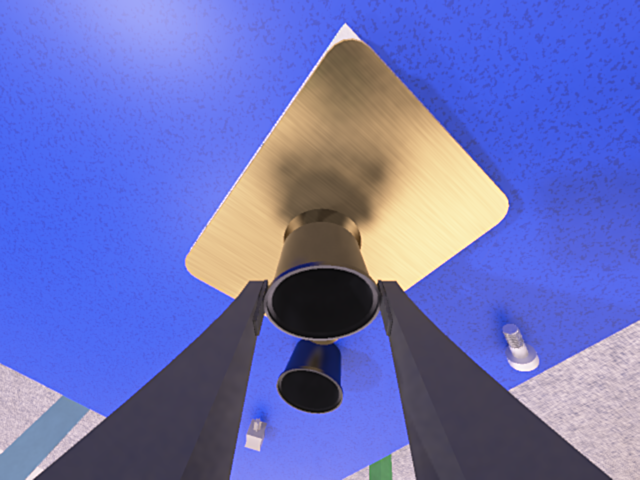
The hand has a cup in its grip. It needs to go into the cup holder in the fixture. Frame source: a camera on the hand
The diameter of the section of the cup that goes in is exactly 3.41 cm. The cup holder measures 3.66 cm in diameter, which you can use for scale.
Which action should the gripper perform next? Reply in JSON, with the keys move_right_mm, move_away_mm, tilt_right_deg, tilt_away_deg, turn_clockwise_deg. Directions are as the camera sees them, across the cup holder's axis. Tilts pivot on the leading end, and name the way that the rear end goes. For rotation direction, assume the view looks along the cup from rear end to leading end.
{"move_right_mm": 0.5, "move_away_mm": -0.3, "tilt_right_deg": -4, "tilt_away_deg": -6, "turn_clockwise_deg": 0}
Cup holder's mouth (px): (322, 244)
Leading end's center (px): (320, 253)
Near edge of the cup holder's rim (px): (324, 208)
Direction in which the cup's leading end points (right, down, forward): [-0.03, -0.63, 0.77]
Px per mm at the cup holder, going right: 2.1
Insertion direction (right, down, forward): [0.03, -0.55, 0.83]
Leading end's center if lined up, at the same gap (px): (321, 252)
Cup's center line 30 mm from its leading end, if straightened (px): (317, 301)
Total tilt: 7°
